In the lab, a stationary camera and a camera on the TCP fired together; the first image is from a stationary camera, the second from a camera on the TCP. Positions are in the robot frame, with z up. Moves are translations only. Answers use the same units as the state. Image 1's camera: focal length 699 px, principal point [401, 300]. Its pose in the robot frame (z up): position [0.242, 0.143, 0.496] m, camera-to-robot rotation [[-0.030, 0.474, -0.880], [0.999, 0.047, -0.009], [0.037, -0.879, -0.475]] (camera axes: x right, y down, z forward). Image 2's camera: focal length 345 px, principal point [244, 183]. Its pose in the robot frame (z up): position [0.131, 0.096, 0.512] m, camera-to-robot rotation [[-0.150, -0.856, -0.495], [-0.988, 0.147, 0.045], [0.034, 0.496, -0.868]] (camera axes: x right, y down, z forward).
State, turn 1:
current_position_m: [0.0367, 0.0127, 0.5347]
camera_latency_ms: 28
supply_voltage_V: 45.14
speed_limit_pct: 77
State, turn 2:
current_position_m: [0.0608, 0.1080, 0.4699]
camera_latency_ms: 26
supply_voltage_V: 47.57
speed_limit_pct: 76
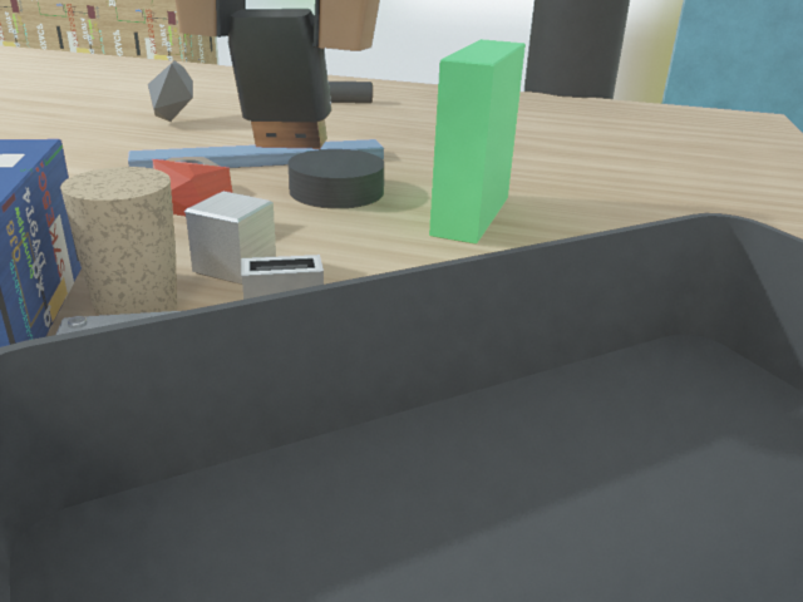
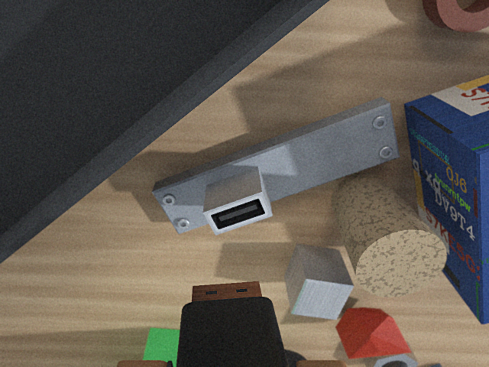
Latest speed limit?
76%
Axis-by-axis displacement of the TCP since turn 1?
[0.0241, 0.0953, -0.0648]
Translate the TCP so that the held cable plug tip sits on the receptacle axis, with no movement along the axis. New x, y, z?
[0.0616, 0.1039, 0.4699]
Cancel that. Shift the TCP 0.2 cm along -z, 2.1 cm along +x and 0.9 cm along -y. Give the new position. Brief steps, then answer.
Now at [0.0608, 0.1080, 0.4699]
Move by [0.0210, -0.0090, -0.0020]
x: 0.0608 + 0.0210 = 0.0818
y: 0.1080 - 0.0090 = 0.0990
z: 0.4699 - 0.0020 = 0.4679
Answer: [0.0818, 0.0990, 0.4679]
